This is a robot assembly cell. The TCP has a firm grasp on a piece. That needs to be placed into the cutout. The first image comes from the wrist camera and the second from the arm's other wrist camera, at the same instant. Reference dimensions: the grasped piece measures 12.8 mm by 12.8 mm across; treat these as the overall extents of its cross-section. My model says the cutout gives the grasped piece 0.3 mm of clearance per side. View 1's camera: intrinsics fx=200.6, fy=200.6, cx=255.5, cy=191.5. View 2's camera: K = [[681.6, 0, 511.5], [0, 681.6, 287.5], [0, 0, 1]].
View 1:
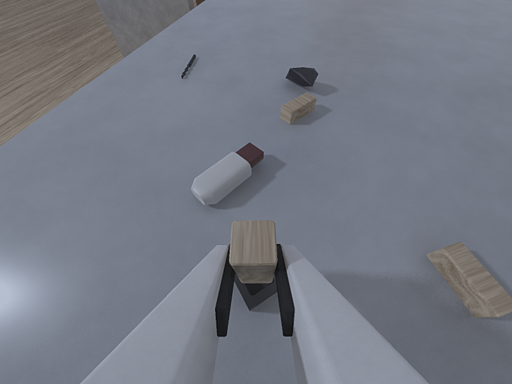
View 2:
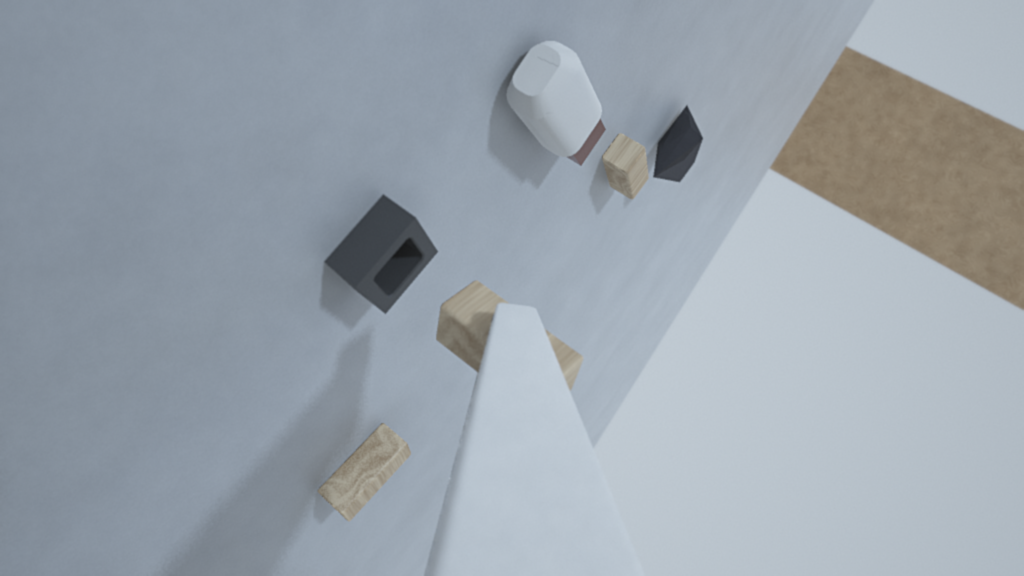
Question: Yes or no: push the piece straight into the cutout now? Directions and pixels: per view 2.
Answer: No. Tilt the piece's tail end 2° away from the camera, pivoting on its leading end. Roll it 31° counterclockwise, as seen from its tail end. Then slide it straight in.
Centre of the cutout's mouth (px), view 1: (256, 275)
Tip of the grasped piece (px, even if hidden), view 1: (256, 266)
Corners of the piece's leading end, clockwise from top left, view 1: (242, 251), (270, 251), (271, 281), (241, 282)
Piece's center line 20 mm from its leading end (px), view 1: (254, 252)
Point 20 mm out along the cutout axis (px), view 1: (256, 265)
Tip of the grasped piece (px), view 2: (455, 309)
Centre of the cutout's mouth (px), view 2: (400, 268)
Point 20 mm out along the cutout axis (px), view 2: (462, 315)
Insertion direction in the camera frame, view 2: [-0.77, -0.55, 0.32]
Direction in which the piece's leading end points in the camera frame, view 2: [-0.77, -0.54, 0.35]
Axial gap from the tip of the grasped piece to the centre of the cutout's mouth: 1.8 cm
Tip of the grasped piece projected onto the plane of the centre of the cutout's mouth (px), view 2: (400, 267)
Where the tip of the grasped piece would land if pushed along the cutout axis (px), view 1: (256, 275)
